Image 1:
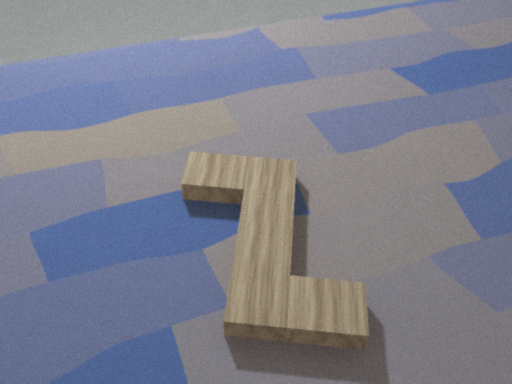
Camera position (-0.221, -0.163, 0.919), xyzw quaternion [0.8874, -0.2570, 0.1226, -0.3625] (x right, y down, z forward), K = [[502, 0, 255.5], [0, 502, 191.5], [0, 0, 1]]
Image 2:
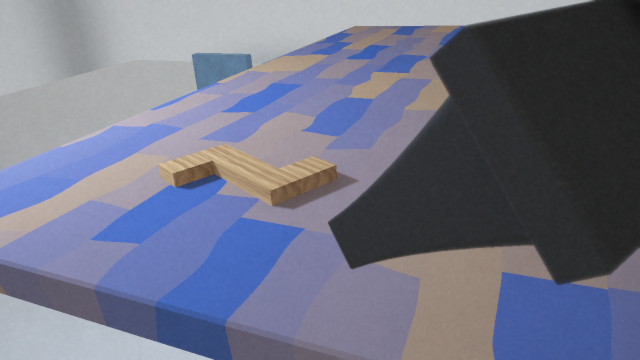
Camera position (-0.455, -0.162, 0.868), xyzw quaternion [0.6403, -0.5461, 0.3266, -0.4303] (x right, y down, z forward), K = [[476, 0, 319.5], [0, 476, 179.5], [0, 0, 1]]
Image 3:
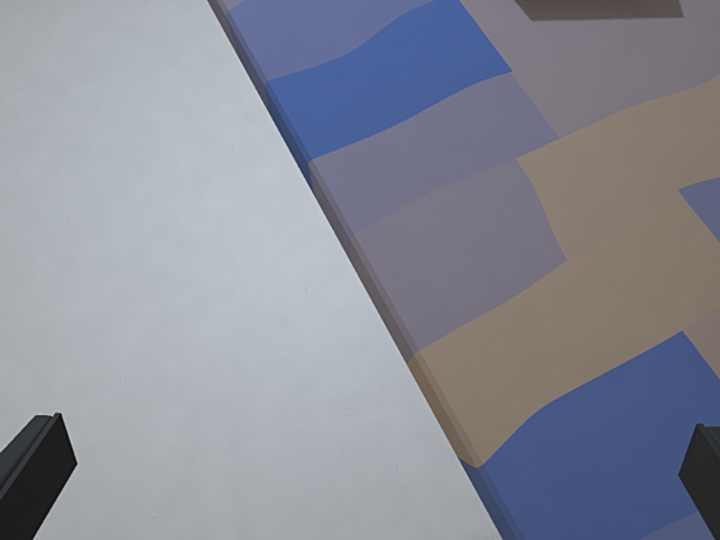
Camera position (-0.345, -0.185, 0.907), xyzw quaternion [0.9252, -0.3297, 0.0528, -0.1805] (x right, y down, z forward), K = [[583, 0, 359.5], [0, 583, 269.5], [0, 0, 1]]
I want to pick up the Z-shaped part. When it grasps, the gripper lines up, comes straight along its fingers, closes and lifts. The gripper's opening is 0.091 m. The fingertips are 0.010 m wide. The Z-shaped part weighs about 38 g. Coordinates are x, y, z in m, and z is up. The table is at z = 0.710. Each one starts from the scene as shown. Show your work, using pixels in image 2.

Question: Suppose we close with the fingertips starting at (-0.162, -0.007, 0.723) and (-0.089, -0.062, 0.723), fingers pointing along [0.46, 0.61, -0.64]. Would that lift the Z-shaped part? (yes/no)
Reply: Open fingertips: (200, 185) and (295, 150)
Their height above the table: 0.013 m
Way in: clear.
The fingers overlap it by 0.005 m from their tips.
Width at the pads: 0.027 m
Once gripped, the pads press on it head-on.
Weight: about 38 g
Center of mass: (245, 171)
The pads can hold that.
Answer: yes

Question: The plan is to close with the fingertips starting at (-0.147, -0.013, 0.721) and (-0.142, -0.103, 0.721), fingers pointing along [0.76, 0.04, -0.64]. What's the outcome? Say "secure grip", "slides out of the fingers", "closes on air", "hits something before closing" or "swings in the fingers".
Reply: Open fingertips: (214, 179) and (333, 180)
Their height above the table: 0.011 m
Way in: clear.
The fingers overlap it by 0.008 m from their tips.
They meet a corner or a slope.
That's too steep for friction to hold.
Answer: slides out of the fingers

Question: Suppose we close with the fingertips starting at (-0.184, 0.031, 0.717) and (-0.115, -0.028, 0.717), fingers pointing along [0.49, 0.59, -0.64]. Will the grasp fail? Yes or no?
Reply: Open fingertips: (139, 205) and (248, 168)
Their height above the table: 0.007 m
Way in: a finger hits the Z-shaped part at (257, 167).
Answer: Yes

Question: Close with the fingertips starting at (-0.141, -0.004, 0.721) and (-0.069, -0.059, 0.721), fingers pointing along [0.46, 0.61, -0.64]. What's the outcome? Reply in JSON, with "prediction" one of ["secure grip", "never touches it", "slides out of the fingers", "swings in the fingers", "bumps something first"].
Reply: Open fingertips: (207, 176) and (297, 144)
Their height above the table: 0.011 m
Way in: clear.
The fingers overlap it by 0.008 m from their tips.
Width at the pads: 0.027 m
Once gripped, the pads press on it head-on.
Weight: about 38 g
Center of mass: (245, 171)
The pads can hold that.
Answer: {"prediction": "secure grip"}
